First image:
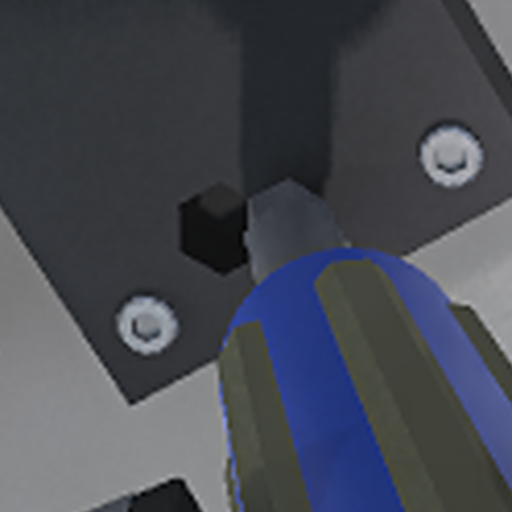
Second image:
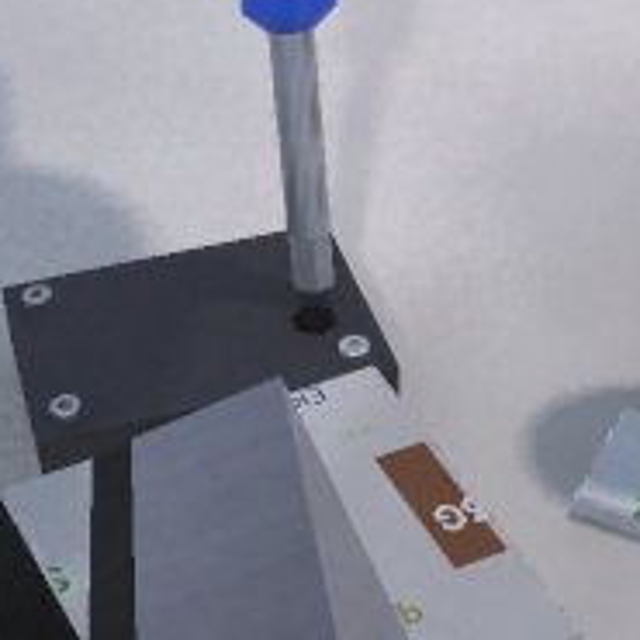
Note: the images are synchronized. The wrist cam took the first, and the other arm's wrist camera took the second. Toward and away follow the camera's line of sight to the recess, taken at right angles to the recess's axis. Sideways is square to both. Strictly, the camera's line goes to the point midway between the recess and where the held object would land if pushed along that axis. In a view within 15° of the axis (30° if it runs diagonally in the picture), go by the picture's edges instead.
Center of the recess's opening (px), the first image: (221, 229)
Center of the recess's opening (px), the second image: (314, 320)
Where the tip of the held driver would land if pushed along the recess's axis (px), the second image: (314, 297)
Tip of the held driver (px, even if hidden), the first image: (286, 221)
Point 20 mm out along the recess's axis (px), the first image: (171, 311)

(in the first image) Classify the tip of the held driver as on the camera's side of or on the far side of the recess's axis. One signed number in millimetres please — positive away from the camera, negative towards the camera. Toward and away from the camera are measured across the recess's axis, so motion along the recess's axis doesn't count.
-4.1

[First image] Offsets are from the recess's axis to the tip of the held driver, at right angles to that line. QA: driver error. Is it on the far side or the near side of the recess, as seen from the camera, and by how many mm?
Near side, 4.1 mm
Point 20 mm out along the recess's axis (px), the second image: (310, 220)

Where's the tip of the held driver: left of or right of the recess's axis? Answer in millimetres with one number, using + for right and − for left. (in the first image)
4.2

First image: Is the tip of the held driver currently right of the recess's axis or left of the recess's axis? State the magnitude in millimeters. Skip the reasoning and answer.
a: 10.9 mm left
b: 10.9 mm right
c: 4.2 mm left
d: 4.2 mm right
d
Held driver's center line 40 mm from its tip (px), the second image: (292, 50)

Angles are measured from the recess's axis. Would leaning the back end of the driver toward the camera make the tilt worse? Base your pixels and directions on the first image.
Yes

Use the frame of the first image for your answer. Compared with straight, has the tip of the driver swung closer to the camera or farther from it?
farther

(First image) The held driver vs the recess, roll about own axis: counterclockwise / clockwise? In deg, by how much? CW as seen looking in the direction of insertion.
Clockwise, 5°

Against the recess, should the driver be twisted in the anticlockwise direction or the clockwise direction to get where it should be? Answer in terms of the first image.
anticlockwise
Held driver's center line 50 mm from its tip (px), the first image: (351, 386)
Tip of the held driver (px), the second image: (314, 285)

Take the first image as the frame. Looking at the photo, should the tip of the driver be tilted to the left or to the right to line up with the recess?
To the right.

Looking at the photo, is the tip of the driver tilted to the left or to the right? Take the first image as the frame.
To the left.
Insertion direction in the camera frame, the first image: [0.07, -0.25, 0.97]
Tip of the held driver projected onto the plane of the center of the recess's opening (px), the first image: (290, 212)
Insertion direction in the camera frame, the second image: [0.11, 0.79, 0.60]
